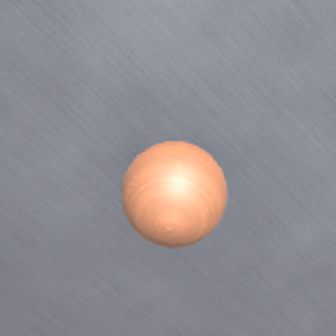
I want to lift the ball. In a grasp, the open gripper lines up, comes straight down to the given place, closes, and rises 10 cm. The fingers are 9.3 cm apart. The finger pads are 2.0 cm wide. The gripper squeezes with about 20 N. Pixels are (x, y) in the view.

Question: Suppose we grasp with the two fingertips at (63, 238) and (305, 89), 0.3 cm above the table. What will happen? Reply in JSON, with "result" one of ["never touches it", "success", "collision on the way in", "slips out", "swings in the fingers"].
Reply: {"result": "success"}
